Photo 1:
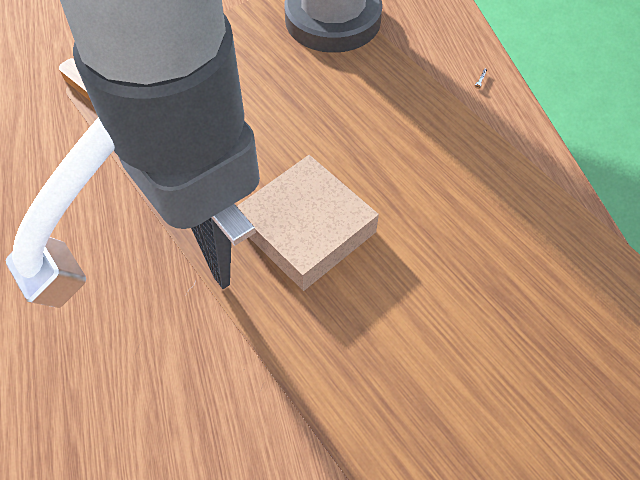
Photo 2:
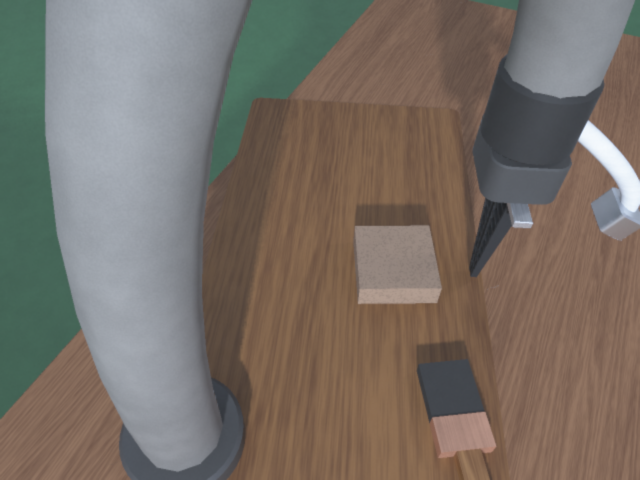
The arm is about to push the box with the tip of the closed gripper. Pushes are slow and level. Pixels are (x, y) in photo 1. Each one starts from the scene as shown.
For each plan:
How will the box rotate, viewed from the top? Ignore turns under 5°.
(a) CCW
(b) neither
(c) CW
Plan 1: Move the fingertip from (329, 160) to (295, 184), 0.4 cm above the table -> a
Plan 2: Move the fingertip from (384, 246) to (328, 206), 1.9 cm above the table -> a
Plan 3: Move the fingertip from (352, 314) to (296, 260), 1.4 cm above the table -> c
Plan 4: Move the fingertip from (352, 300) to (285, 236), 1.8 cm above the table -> c
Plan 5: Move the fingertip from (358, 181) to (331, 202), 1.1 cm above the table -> b
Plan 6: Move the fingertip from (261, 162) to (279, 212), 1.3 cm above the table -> a
